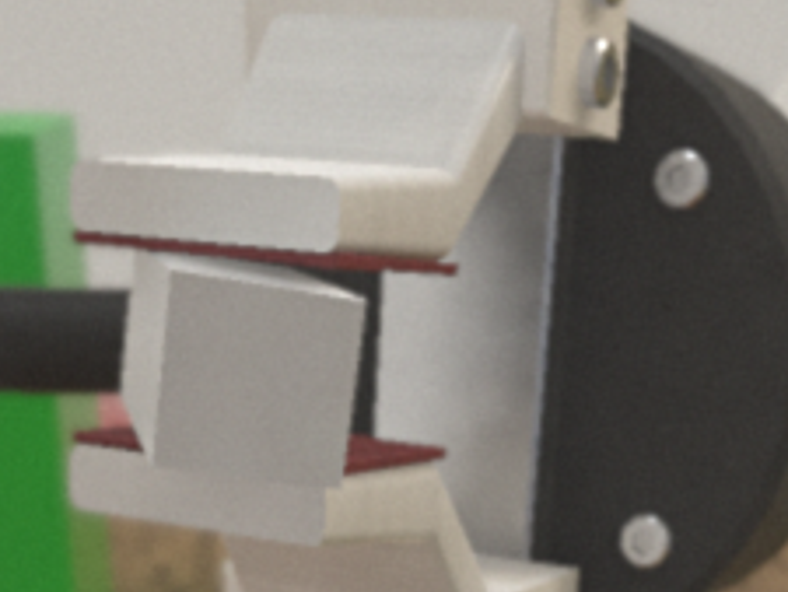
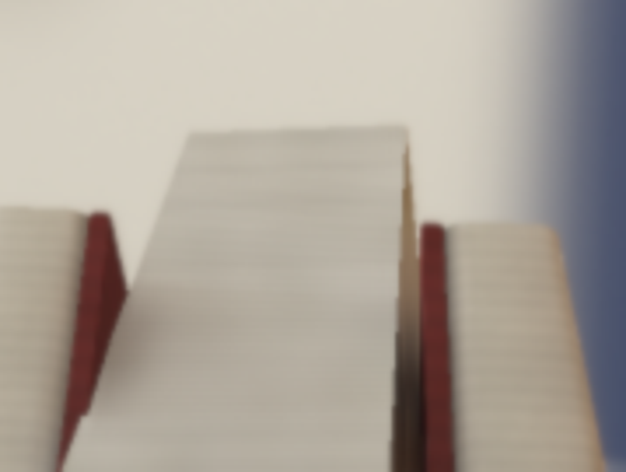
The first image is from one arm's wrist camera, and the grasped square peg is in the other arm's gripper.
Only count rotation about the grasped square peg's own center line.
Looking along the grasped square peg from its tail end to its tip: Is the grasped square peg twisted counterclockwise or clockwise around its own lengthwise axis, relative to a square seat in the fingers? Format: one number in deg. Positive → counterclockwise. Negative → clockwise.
4
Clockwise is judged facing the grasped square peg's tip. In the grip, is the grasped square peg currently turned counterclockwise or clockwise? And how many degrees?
clockwise, 4°
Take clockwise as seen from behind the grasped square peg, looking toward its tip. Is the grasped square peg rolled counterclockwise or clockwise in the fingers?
counterclockwise
